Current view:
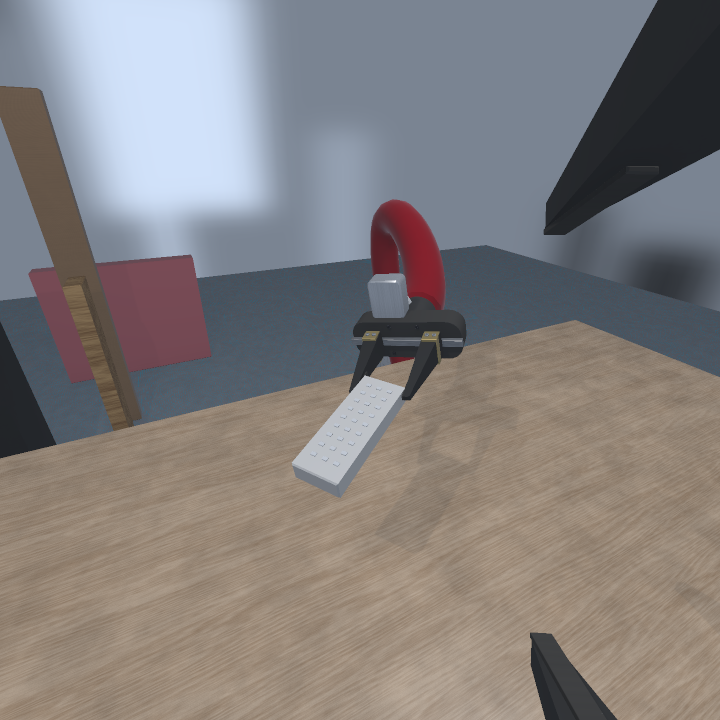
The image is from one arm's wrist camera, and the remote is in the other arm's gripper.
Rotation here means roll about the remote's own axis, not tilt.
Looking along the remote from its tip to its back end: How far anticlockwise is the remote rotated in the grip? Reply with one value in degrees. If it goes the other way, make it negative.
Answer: -9
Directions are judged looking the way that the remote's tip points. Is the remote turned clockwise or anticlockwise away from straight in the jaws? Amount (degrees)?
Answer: anticlockwise, 9°
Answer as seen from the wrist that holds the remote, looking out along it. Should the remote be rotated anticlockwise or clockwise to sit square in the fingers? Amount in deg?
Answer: clockwise, 9°
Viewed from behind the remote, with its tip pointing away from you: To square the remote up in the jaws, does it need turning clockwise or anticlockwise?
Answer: clockwise
